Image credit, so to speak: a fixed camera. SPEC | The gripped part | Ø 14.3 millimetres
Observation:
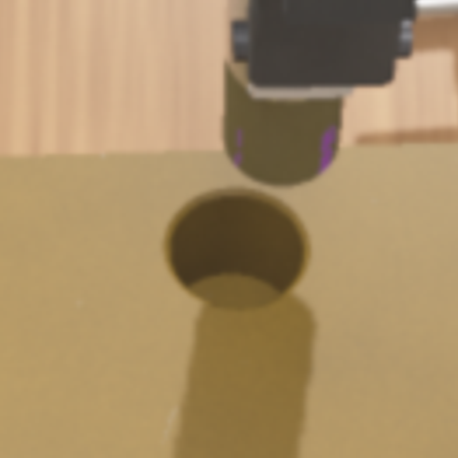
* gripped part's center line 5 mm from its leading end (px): (282, 116)
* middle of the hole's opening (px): (236, 248)

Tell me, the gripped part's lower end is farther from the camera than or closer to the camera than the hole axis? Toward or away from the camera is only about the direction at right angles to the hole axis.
farther

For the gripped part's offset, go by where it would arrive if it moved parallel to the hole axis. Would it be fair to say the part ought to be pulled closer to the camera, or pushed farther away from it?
pulled
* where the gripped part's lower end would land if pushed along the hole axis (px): (276, 200)
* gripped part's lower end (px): (281, 135)

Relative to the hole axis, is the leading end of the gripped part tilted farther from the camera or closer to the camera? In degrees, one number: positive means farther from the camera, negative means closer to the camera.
7.9

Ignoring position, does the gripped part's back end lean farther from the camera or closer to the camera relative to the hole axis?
closer
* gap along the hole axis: 13.8 mm
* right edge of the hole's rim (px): (304, 252)
